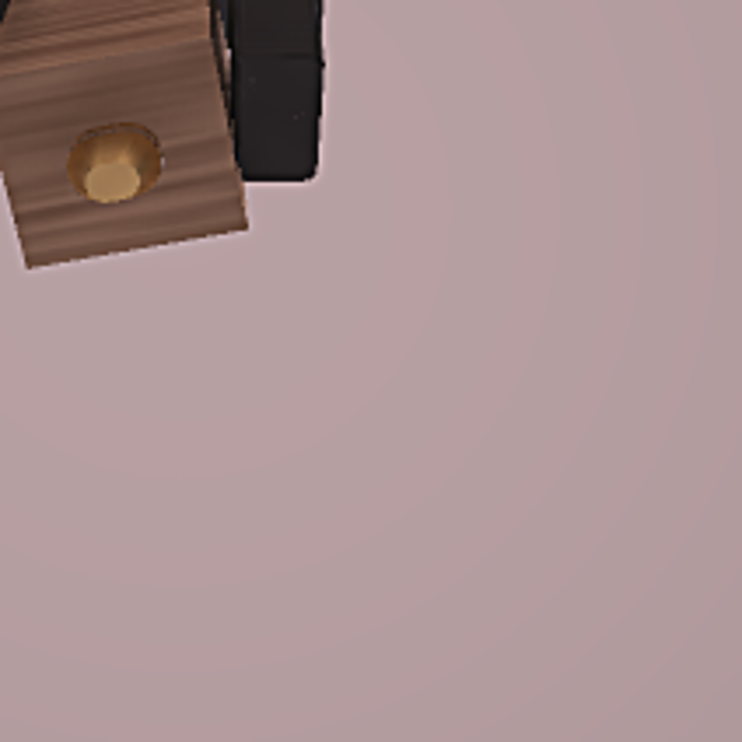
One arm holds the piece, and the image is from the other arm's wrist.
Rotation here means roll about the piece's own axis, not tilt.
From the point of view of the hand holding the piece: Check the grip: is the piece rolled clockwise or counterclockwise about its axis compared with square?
clockwise
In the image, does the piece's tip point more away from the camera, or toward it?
toward
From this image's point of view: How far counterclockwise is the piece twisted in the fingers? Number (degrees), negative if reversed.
11
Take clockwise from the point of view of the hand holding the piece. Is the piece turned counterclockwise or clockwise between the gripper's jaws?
clockwise
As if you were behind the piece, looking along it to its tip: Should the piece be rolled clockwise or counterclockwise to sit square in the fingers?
counterclockwise
